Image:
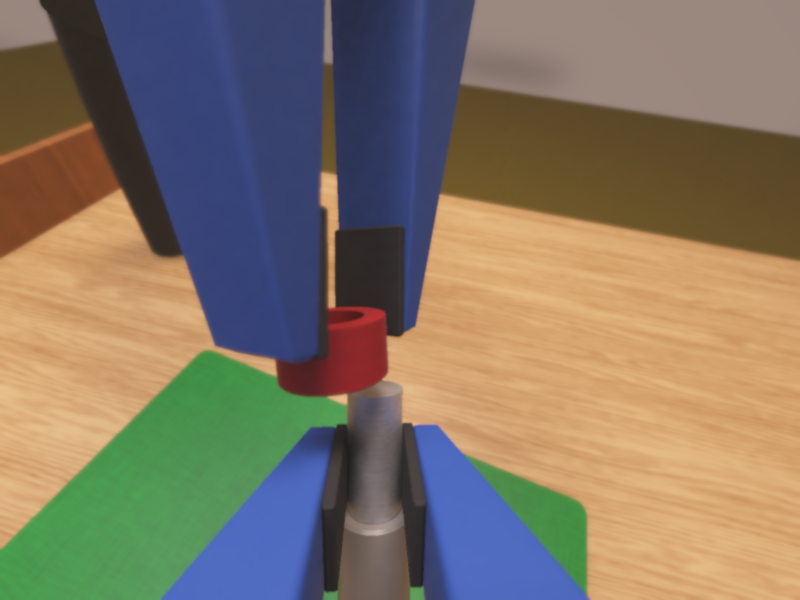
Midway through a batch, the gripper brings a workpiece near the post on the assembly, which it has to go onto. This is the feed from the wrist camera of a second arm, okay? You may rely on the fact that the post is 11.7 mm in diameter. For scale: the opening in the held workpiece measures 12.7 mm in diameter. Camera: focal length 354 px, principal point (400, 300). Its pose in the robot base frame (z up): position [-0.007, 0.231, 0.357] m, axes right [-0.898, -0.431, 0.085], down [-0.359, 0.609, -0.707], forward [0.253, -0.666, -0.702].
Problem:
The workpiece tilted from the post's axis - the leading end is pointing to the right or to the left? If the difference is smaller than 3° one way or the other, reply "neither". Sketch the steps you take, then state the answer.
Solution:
Leading end at (334, 374)
10 mm back along its center line: (330, 322)
If it were straight, that would be at (334, 321)
The difference has a component of 3.8 px to the left
At about 5.48 px/mm, that's 3.8 / 5.48 = 0.7 mm
Its rear end leans asin(0.7 / 10) = 4° that way, so its leading end points to the right
Final answer: Right
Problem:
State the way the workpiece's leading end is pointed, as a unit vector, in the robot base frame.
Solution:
[-0.36, 0.47, -0.80]
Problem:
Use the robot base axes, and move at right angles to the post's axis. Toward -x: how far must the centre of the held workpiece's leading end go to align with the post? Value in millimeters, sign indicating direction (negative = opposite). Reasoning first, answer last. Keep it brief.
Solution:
Move to the right ≈ 7.9 mm, along [-0.86, -0.51, 0.00]
Move further from the camera ≈ 6.1 mm, along [0.39, -0.65, -0.65]
x: 7.9 × -0.86 + 6.1 × 0.39 = -4.4 mm
Final answer: 4.4
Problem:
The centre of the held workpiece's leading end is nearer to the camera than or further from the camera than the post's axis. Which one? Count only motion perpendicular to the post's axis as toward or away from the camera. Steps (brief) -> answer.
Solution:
Leading end at (334, 374), post at (374, 388)
Gap along the axis ≈ 4.9 mm
Pushed straight on, it lands at (334, 399)
Its miss has a component of 10.2 px nearer to the camera
Scale that way ≈ 1.68 px/mm
Offset = 10.2 / 1.68 = 6.1 mm
Final answer: Nearer
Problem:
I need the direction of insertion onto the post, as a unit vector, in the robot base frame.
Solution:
[-0.33, 0.56, -0.76]
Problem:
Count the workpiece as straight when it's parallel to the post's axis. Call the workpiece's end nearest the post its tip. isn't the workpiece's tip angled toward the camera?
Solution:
no
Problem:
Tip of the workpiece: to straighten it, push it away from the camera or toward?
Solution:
Toward
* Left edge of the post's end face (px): (346, 389)
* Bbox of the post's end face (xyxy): [346, 379, 402, 397]
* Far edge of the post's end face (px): (373, 379)
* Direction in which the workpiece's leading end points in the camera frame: [0.05, 0.99, 0.16]
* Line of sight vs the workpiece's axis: 70°
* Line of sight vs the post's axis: 72°
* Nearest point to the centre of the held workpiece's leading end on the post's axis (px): (375, 365)
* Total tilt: 6°
